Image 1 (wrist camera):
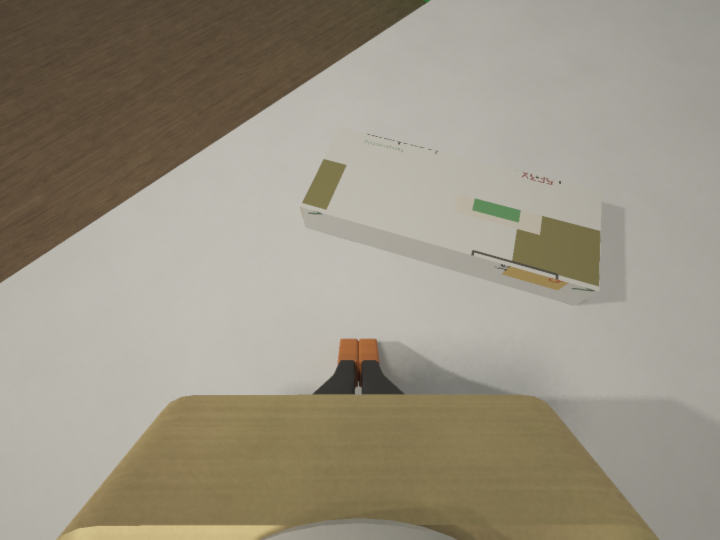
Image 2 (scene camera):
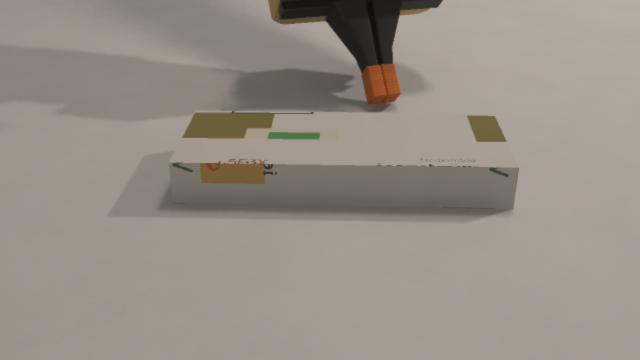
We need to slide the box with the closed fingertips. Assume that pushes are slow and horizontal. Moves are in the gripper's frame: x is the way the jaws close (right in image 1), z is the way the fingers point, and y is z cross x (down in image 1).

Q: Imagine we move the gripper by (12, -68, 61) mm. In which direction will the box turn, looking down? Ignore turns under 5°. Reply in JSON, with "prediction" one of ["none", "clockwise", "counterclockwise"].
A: {"prediction": "clockwise"}

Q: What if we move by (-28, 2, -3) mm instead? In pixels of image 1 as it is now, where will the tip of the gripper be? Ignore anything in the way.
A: (300, 358)
